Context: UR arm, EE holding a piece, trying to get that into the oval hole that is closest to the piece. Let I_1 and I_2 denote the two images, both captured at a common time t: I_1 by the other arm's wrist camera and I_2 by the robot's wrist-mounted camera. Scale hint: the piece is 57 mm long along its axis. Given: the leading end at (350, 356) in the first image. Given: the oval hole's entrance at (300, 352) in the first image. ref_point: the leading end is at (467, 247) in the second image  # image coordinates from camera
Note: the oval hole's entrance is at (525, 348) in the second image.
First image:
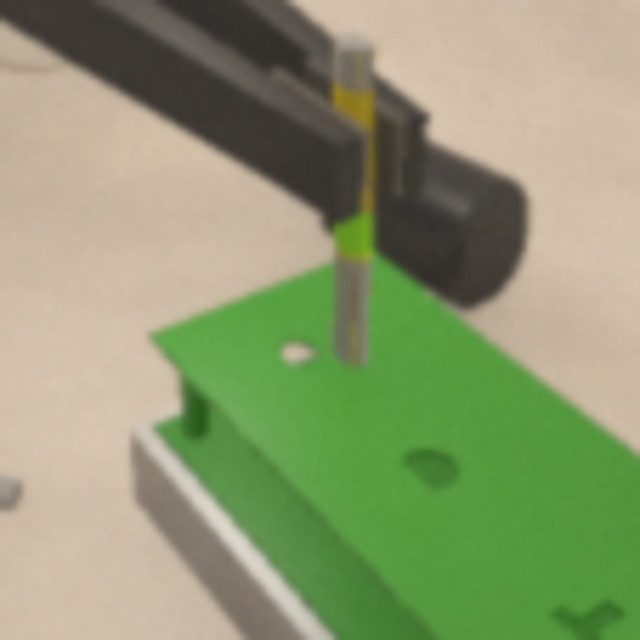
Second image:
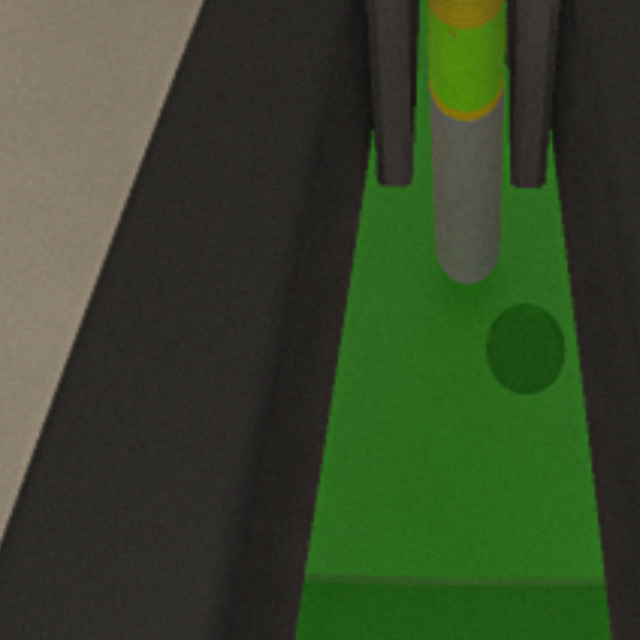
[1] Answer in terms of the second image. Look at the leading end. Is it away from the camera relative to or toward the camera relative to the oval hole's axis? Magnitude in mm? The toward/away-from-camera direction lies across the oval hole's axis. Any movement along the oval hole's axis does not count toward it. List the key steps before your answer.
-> The second image: leading end at (467, 247), oval hole at (525, 348)
The first image: leading end at (350, 356), oval hole at (300, 352)
Let g be the gap along the axis, d the offset away from the second image's camera, and s the offset to the right in the second image
s ≈ -4.8 mm
In the second image it looks 7.4 mm out along the axis: 0.51 g + 0.86 d + 0.04 s = 7.4
In the first image it looks -0.5 mm out along the axis: 0.78 g - 0.52 d - 0.35 s = -0.5
Solving: g = 2.2 mm, d = 7.5 mm
Answer: 7.5 mm away
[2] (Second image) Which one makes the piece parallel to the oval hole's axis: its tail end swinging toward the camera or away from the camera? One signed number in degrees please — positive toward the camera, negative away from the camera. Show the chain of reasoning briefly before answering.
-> Leading end at (467, 247)
20 mm back along its center line: (466, 85)
If it were straight, that would be at (471, 74)
The difference has a component of 10.4 px toward the camera
At about 11.29 px/mm, that's 10.4 / 11.29 = 0.9 mm
Its tail end leans asin(0.9 / 20) = 3° that way, so its leading end points away from the camera
Answer: -3
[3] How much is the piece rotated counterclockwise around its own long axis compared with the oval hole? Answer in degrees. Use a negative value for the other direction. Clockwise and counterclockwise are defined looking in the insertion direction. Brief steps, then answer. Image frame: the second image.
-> Across its leading end, its midline runs from (441, 247) to (494, 247)
Matched to the oval hole, that would run from (441, 247) to (494, 247)
So it's rolled about 0°
Answer: 0
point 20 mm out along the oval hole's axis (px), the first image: (302, 255)
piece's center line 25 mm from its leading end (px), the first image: (352, 227)
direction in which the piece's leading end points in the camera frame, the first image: [0.03, 0.91, 0.41]
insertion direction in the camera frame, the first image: [0.02, 0.89, 0.46]
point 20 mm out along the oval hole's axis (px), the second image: (539, 188)
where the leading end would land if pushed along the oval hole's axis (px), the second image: (467, 263)
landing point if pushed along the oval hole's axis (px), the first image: (349, 367)
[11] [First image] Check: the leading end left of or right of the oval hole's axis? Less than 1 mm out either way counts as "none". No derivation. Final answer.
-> right
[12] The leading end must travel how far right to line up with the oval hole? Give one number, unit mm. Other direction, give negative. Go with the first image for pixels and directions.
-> -8.2
